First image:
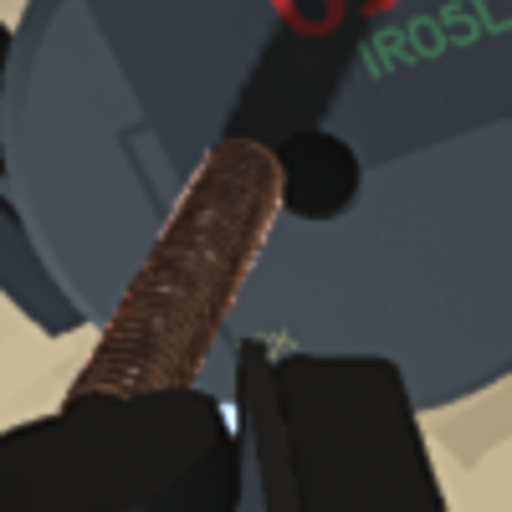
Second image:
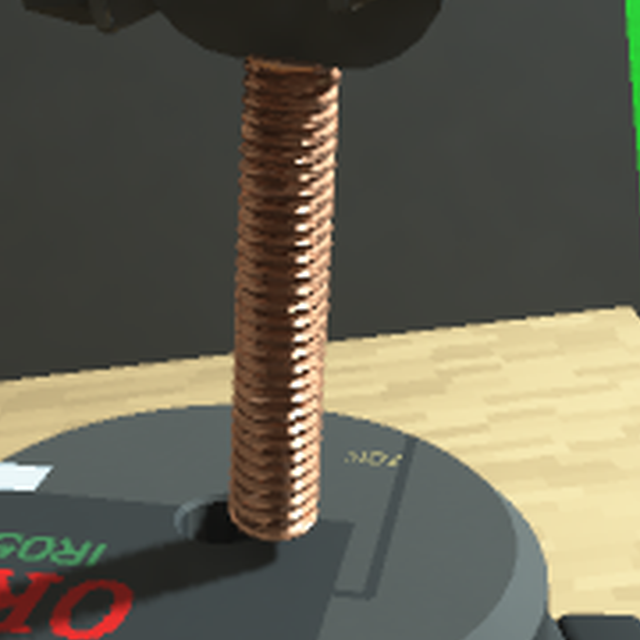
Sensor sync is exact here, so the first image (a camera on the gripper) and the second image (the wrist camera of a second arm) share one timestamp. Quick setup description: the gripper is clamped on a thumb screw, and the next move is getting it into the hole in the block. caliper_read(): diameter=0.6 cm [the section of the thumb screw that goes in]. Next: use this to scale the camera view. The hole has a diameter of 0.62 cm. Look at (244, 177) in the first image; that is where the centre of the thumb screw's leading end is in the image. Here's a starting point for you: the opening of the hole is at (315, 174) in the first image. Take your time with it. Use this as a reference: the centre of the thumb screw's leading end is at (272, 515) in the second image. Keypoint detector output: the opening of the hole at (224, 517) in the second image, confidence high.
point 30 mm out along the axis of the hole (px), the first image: (288, 452)
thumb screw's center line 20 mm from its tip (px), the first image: (168, 320)
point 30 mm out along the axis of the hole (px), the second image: (209, 94)
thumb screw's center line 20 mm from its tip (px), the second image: (284, 245)
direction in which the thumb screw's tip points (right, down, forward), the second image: [-0.02, 0.95, 0.32]
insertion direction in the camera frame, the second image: [0.03, 0.99, 0.16]
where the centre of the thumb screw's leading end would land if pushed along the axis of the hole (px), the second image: (273, 541)
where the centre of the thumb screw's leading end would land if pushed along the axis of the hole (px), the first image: (246, 163)

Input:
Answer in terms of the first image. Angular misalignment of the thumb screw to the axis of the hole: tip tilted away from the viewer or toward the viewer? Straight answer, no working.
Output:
away

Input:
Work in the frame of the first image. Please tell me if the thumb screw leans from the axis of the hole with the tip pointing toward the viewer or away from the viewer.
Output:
away

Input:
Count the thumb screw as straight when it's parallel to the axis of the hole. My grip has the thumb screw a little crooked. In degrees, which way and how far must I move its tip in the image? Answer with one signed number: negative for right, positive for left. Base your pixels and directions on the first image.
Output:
8.7°

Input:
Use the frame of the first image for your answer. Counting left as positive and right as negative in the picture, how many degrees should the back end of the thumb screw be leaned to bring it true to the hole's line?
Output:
-8.7°
